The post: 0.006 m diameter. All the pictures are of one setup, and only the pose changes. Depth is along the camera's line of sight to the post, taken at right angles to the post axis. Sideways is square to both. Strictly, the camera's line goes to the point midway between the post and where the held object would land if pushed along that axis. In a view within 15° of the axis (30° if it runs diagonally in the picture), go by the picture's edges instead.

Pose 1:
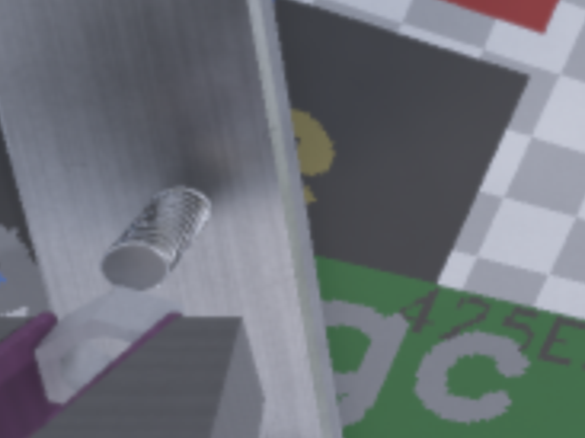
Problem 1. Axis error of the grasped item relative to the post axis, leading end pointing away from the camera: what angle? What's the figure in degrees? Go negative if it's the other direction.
0
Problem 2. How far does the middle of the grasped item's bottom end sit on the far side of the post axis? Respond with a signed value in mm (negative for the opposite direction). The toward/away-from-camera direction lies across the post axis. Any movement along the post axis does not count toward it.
1.1
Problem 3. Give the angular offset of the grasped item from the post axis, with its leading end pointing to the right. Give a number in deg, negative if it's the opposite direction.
0
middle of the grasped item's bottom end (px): (132, 331)
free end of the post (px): (134, 268)
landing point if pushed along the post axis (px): (163, 290)

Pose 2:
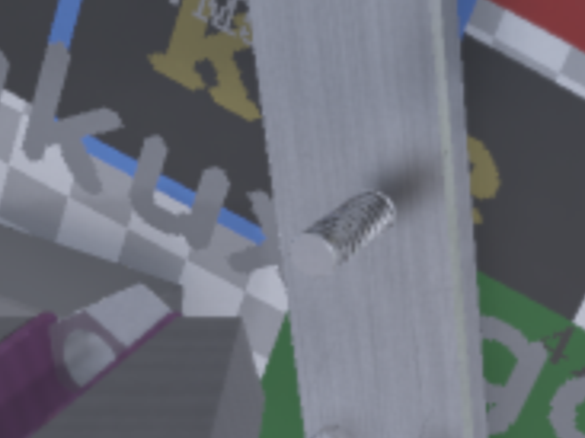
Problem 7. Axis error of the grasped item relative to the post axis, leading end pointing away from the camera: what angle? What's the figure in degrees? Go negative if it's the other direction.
-4
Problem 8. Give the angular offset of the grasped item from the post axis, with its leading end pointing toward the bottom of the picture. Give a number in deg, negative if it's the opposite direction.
8
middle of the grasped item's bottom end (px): (148, 333)
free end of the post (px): (311, 256)
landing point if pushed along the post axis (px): (298, 229)

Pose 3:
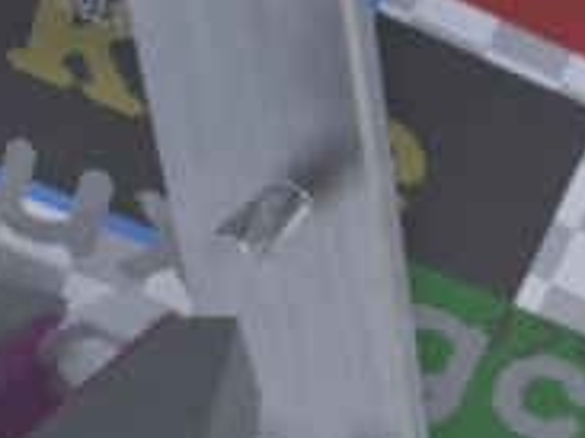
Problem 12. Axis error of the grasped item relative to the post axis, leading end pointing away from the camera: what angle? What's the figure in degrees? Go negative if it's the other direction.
0
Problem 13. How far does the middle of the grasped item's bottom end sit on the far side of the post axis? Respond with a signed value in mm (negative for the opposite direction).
0.0
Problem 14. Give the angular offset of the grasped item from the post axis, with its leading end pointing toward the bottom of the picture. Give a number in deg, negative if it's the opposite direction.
0
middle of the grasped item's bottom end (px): (140, 331)
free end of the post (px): (224, 258)
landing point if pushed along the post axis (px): (224, 258)

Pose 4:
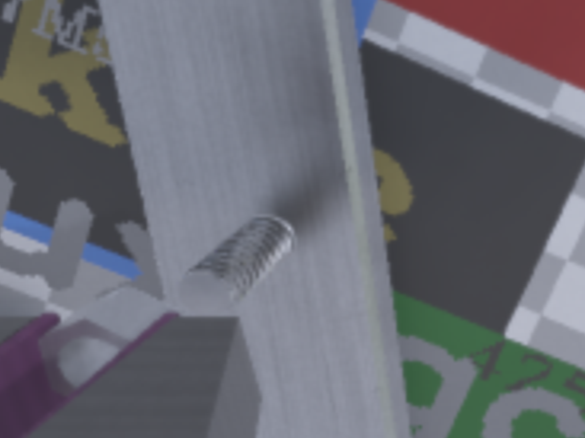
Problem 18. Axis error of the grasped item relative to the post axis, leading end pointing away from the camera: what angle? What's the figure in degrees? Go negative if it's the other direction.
0
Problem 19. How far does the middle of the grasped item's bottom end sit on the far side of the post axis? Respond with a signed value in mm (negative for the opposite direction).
-1.2
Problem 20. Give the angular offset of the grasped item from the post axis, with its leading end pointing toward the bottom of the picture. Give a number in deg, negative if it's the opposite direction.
1
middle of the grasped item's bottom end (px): (141, 331)
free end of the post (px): (204, 295)
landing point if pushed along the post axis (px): (200, 280)

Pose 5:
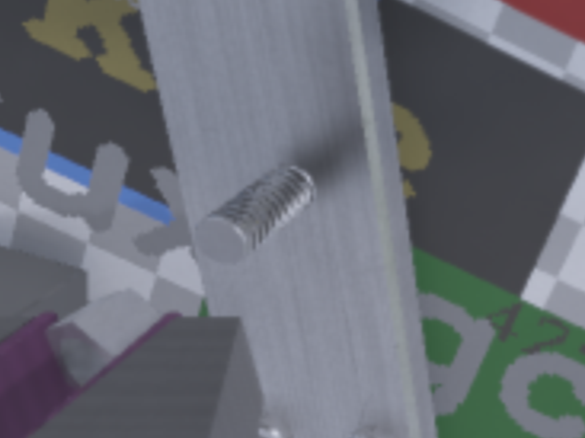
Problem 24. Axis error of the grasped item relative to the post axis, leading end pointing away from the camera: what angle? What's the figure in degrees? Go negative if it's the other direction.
-12
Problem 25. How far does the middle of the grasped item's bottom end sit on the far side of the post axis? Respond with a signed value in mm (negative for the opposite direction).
2.3
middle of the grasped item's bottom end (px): (146, 331)
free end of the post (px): (219, 241)
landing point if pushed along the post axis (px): (224, 268)

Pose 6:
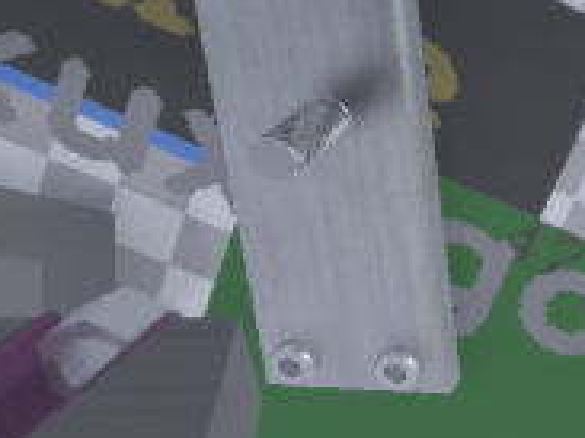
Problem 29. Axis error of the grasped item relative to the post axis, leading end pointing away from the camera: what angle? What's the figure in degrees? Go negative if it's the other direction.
0
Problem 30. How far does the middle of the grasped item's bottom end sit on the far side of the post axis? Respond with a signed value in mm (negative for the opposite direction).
4.2
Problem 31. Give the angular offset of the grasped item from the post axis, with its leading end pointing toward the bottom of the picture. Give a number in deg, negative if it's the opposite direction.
0
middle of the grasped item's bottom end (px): (140, 331)
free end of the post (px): (272, 161)
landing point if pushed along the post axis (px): (281, 209)

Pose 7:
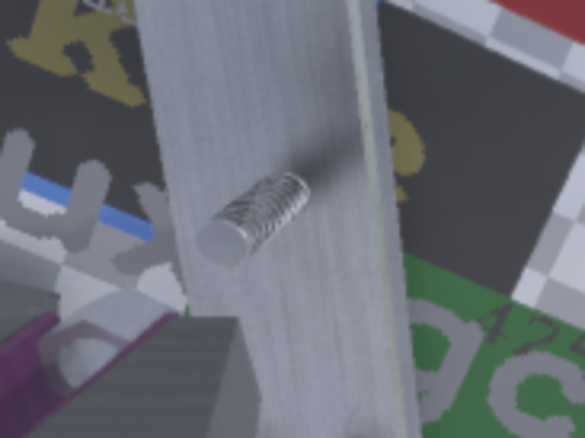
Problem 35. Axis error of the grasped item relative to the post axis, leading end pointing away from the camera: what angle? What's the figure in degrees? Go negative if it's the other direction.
-1
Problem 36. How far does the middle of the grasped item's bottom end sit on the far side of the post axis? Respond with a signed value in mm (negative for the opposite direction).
1.3
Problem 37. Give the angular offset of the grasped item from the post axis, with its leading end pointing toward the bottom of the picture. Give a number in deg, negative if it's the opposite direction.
-2
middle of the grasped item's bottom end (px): (140, 331)
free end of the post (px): (222, 244)
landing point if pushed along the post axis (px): (226, 261)
